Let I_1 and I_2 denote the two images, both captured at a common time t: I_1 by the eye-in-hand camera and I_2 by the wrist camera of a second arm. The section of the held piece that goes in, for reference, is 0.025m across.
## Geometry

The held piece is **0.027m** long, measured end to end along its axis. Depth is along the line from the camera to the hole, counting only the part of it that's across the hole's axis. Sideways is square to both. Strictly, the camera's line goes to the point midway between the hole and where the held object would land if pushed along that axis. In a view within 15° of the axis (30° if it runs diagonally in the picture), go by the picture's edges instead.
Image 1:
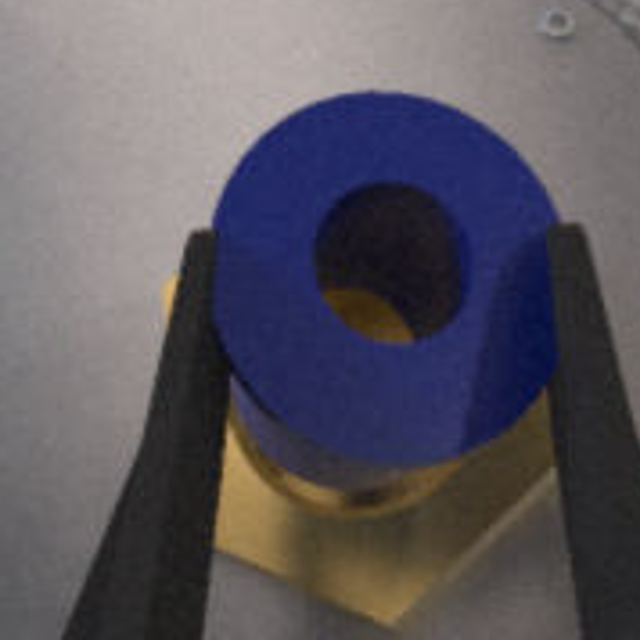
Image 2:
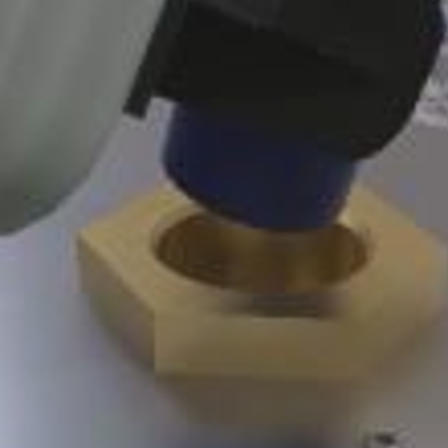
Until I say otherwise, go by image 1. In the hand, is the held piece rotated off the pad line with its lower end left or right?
left
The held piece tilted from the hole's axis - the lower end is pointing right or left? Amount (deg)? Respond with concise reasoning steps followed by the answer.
Lower end at [347, 359]
20 mm back along its center line: [380, 287]
If it were straight, that would be at [323, 301]
The difference has a component of 58.5 px right
At about 10.84 px/mm, that's 58.5 / 10.84 = 5.4 mm
Its upper end leans asin(5.4 / 20) = 16° that way, so its lower end points left
Final answer: 16 deg left
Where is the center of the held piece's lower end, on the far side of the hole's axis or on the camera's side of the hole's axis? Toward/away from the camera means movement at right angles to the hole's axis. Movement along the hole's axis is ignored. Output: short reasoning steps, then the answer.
Image 1: lower end at [347, 359], hole at [357, 363]
Image 2: lower end at [254, 176], hole at [262, 240]
Let g be the gap along the axis, d the offset away from image 1's camera, and s the offset to the right in image 1
s ≈ -0.8 mm
In image 1 it looks 0.8 mm out along the axis: 0.27 g + 0.96 d + 0.01 s = 0.8
In image 2 it looks 8.3 mm out along the axis: 0.91 g + 0.41 d - 0.11 s = 8.3
Solving: g = 9.9 mm, d = -1.9 mm
Final answer: camera's side
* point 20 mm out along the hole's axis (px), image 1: [335, 309]
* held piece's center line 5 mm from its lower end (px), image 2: [264, 143]
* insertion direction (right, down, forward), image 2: [-0.03, 0.83, 0.56]
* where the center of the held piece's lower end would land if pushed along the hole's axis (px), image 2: [252, 245]
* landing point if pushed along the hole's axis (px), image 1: [358, 383]
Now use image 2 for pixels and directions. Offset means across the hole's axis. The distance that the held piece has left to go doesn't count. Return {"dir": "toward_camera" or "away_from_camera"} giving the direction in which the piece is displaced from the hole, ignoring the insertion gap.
{"dir": "toward_camera"}
